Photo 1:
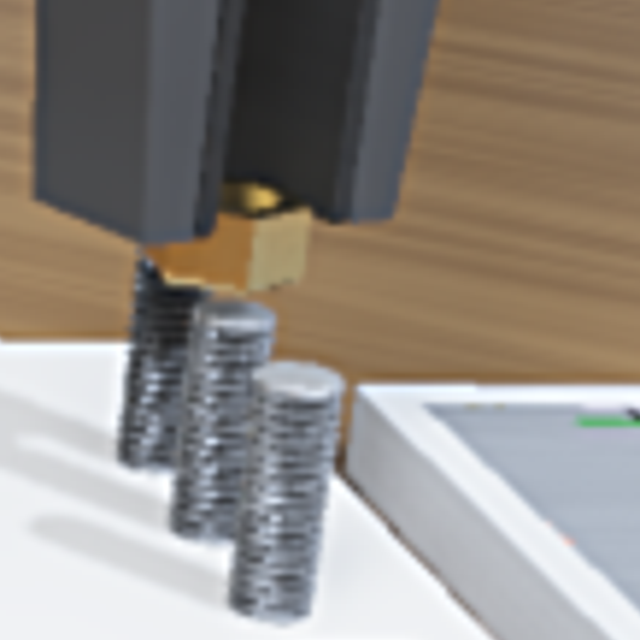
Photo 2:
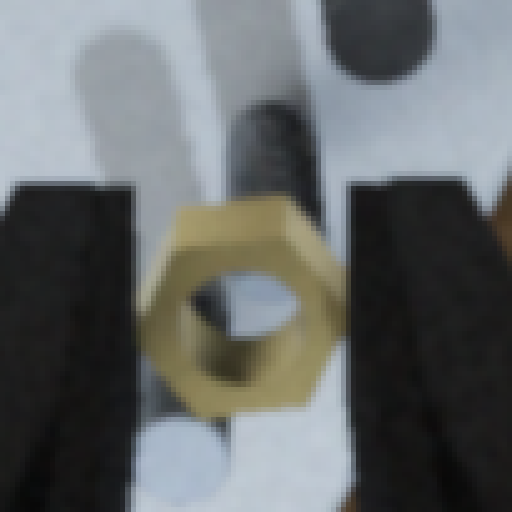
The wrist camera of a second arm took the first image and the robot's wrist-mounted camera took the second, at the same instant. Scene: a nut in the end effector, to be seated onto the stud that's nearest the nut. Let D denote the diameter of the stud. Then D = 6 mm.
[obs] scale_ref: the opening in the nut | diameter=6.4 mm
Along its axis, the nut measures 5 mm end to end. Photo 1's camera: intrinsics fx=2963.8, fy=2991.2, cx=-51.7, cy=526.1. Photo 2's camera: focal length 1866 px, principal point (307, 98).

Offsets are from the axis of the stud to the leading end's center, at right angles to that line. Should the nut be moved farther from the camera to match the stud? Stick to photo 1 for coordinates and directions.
Yes

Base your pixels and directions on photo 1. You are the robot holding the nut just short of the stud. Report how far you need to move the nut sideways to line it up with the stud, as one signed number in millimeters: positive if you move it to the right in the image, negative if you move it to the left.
+1 mm

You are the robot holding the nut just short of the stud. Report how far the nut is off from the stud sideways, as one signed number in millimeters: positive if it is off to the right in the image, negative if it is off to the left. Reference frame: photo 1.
-1 mm
